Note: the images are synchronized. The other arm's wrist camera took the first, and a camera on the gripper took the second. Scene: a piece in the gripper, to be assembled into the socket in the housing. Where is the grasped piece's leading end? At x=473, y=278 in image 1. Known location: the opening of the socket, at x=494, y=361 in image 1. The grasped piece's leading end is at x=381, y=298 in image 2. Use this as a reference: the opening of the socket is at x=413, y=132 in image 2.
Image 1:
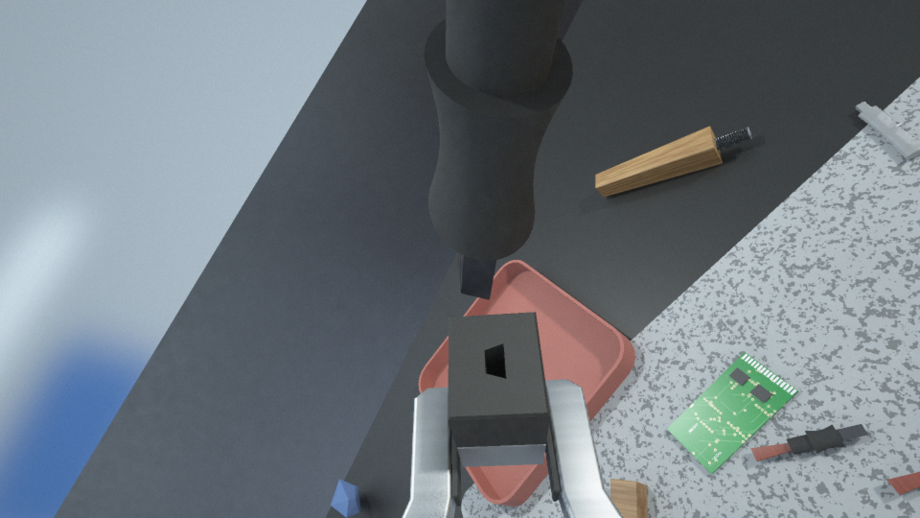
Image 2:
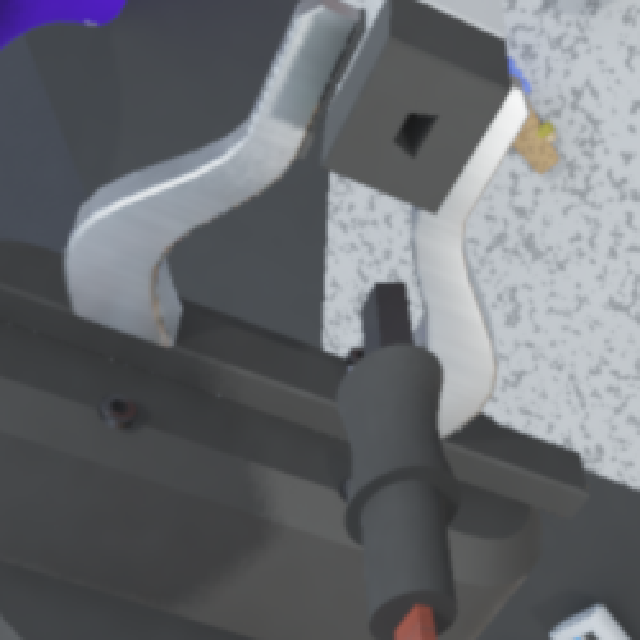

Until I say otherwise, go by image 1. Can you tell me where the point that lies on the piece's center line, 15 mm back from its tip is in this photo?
x=485, y=167

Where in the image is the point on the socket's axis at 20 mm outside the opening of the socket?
x=488, y=281

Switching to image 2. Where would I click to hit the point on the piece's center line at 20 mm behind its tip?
x=398, y=472

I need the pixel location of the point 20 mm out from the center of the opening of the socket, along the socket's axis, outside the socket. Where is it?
x=412, y=241

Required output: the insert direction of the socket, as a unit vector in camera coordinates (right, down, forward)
[0.08, -0.66, 0.75]

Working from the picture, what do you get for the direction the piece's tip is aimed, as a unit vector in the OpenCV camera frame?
[-0.02, -0.74, 0.67]

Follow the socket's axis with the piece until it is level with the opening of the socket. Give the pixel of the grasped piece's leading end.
x=386, y=153

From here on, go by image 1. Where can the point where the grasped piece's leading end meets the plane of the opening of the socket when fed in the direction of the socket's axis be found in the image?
x=486, y=384

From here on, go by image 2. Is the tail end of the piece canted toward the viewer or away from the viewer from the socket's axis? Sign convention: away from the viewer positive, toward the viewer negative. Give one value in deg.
+7

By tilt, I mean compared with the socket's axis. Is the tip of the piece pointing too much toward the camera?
Yes

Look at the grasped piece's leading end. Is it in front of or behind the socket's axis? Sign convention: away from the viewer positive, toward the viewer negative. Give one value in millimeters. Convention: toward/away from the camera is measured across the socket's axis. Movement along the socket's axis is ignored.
+2.6

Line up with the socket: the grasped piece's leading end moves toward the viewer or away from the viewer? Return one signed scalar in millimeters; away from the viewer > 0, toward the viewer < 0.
-2.6

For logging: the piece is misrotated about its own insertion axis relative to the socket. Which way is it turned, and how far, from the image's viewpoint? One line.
counterclockwise 3 degrees

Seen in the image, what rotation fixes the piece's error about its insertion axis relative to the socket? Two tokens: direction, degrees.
clockwise 3

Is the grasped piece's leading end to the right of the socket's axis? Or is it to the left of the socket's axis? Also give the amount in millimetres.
2.8 mm left

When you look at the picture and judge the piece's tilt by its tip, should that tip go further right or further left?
The tip should go further right.

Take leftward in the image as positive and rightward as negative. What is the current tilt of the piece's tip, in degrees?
5°

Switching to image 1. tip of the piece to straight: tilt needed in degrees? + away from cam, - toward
-4°

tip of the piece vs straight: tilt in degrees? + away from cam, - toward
+4°

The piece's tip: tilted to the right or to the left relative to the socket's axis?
left
